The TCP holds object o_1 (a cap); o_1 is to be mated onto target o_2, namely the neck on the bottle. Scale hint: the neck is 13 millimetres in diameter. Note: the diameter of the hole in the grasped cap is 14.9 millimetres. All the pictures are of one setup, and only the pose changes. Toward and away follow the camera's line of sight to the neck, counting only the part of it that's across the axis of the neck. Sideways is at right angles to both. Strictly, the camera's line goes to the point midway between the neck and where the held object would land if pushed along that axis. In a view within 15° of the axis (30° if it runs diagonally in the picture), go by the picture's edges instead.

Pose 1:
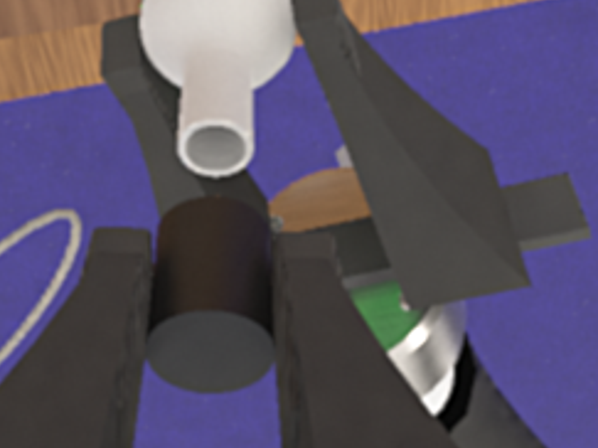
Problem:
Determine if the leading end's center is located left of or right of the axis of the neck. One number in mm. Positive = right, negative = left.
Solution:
0.0
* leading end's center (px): [213, 235]
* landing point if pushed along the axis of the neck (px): [215, 148]

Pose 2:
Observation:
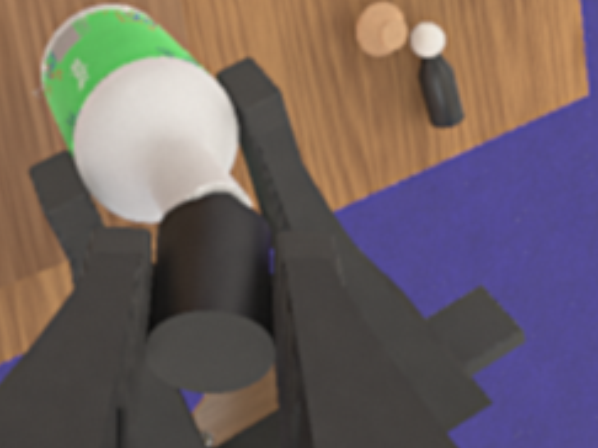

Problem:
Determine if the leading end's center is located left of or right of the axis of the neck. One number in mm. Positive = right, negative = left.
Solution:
-1.4
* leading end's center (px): [213, 235]
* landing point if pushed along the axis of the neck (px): [205, 223]

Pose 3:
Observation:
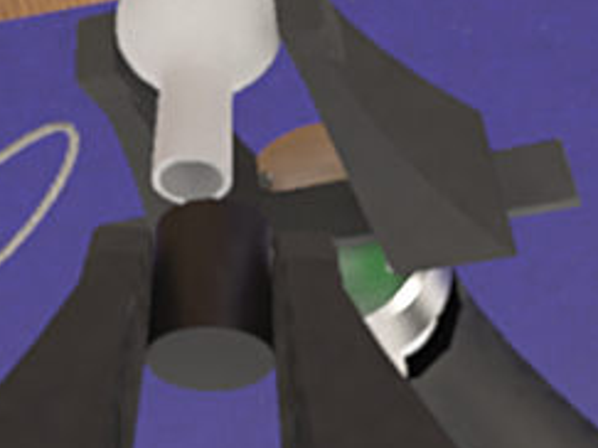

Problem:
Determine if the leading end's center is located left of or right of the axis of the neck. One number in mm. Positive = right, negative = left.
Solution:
3.7
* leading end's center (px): [213, 231]
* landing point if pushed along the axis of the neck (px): [214, 171]

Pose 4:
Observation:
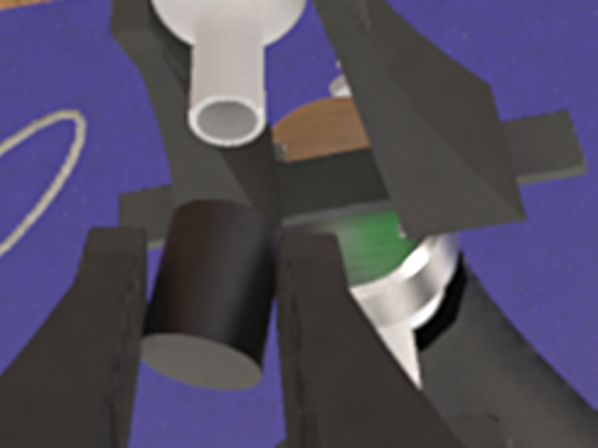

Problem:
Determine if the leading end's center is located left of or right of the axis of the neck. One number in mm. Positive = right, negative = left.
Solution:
0.3
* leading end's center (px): [227, 228]
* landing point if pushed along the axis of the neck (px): [229, 115]

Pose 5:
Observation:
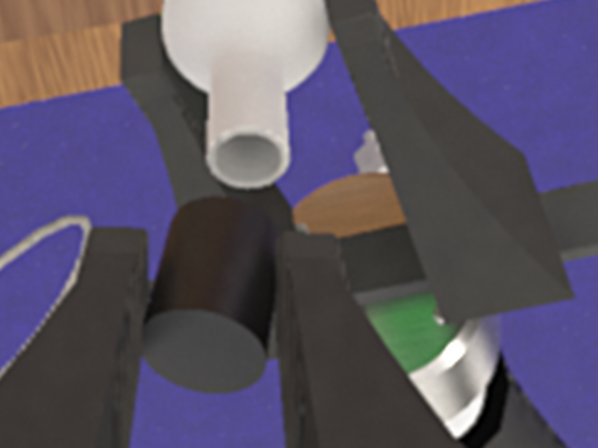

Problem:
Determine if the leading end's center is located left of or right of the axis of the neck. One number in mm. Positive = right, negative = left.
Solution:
-3.5
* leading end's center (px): [225, 236]
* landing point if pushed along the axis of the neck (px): [226, 192]

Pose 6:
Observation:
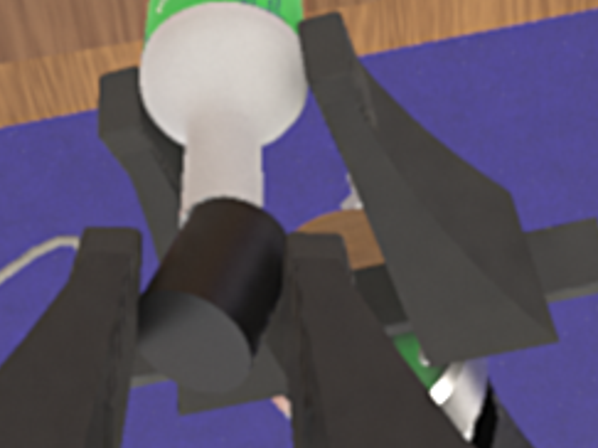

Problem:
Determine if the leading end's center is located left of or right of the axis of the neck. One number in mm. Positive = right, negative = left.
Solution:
2.8
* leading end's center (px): [239, 242]
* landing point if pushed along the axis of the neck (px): [239, 224]

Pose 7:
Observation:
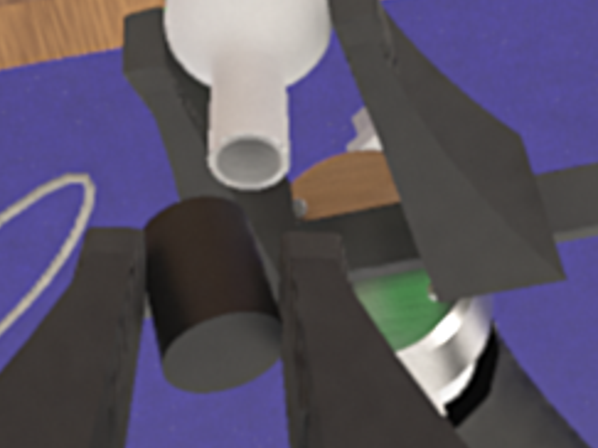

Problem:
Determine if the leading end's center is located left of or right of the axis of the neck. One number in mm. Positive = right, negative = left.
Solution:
-8.4
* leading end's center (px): [193, 234]
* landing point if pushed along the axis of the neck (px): [196, 181]

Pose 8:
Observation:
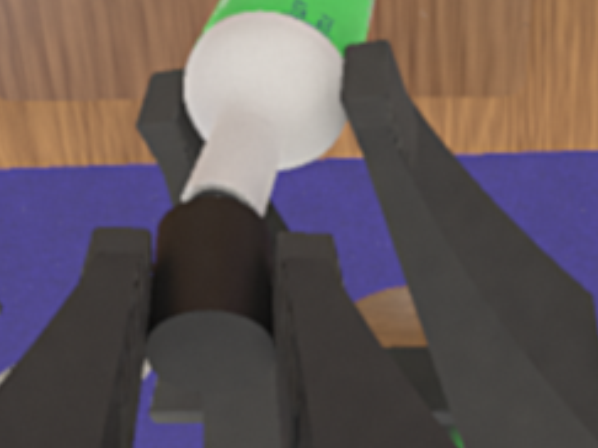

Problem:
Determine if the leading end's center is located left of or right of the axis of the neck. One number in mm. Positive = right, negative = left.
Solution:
0.2
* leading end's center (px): [213, 235]
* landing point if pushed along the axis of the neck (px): [219, 218]
